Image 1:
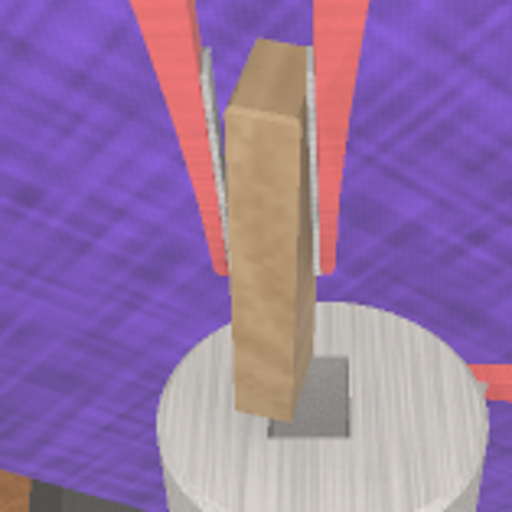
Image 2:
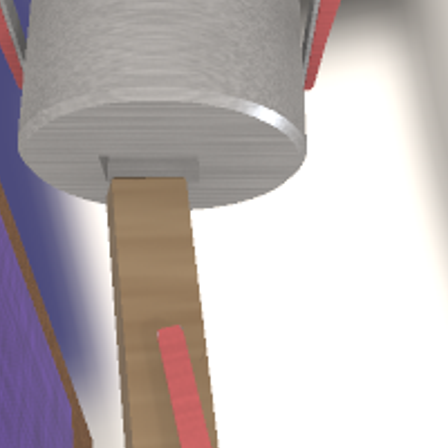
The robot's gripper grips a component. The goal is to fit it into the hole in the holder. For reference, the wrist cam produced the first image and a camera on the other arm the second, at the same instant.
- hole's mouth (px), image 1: (309, 395)
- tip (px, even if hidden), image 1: (274, 384)
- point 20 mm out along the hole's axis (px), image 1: (308, 313)
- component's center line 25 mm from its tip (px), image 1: (275, 291)
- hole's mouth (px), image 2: (150, 169)
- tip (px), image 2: (145, 185)
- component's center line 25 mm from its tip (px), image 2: (155, 294)
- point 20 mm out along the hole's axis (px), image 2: (148, 259)
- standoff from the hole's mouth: 1.2 mm
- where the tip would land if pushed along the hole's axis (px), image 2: (145, 180)
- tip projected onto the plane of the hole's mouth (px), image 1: (274, 388)
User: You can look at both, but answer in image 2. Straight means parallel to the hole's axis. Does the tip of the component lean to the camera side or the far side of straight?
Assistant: It leans to the far side, by 3°.
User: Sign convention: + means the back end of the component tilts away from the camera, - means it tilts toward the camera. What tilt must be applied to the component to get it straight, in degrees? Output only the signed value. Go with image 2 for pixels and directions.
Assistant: +3
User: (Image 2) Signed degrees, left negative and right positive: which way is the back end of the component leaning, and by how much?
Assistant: +7°
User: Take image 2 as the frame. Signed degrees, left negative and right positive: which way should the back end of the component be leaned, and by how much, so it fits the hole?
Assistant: -7°
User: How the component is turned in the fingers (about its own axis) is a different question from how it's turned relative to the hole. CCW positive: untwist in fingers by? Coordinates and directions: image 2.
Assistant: +13°
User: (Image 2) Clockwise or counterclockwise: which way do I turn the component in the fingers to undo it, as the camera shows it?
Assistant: counterclockwise
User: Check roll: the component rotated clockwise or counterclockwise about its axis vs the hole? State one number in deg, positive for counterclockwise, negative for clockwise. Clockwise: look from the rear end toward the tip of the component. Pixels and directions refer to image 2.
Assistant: -14
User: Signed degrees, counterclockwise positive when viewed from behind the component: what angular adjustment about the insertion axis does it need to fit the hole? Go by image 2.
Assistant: +14
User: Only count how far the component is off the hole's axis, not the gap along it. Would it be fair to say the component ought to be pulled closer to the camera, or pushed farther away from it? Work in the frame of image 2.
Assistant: pulled
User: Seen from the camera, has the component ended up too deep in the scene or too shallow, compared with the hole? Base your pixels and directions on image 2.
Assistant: Too deep
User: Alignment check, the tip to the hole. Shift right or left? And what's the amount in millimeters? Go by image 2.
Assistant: right, 1.2 mm
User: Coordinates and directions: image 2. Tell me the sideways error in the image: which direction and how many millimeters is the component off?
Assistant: Left, 1.2 mm
